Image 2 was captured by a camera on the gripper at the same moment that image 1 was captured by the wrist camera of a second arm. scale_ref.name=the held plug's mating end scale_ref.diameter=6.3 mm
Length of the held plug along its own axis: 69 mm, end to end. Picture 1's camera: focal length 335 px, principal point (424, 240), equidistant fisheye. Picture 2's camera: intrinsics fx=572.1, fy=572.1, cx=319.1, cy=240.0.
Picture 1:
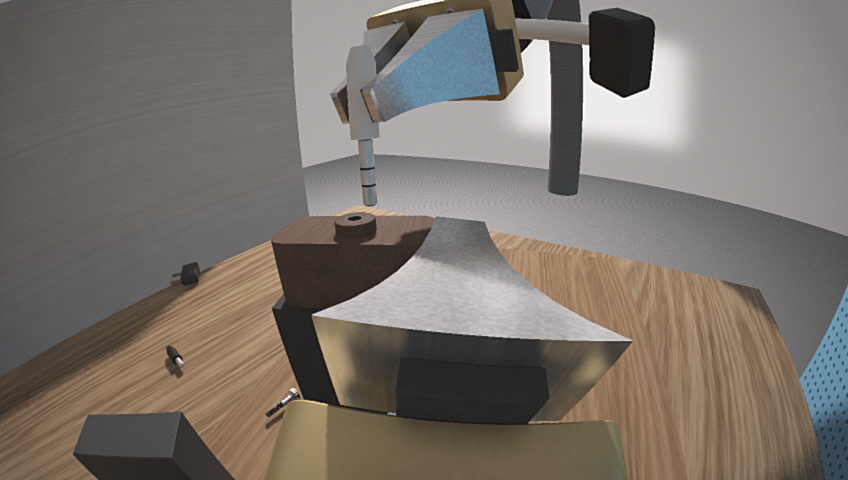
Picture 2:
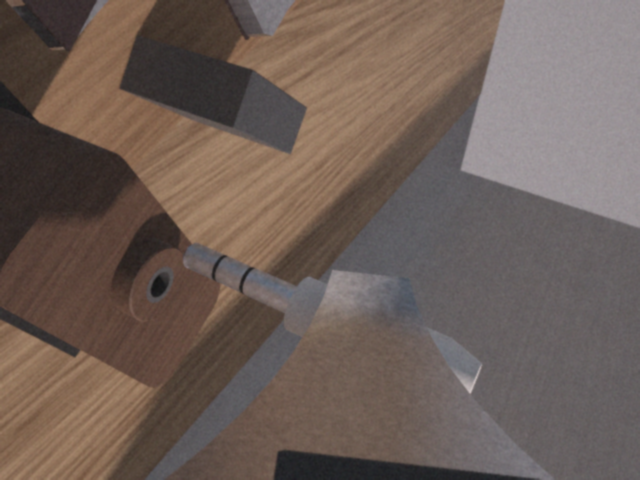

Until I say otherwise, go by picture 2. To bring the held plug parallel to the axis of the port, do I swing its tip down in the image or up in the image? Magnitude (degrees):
0 degrees
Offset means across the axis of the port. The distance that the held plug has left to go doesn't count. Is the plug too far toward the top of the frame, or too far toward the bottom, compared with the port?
Too far toward the top
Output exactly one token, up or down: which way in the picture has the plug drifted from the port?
up
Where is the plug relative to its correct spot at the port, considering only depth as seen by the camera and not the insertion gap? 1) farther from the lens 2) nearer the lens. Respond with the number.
2
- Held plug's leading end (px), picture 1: (370, 205)
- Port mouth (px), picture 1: (354, 218)
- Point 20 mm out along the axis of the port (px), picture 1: (350, 178)
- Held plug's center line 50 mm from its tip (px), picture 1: (362, 91)
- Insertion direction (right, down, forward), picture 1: [0.04, 0.92, 0.39]
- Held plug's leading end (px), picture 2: (189, 253)
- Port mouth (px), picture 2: (160, 284)
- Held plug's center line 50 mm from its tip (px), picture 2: (383, 341)
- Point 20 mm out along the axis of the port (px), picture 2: (224, 316)
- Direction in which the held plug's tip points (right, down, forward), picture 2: [-0.87, -0.35, 0.35]
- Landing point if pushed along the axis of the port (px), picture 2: (159, 240)
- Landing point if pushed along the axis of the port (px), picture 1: (372, 223)
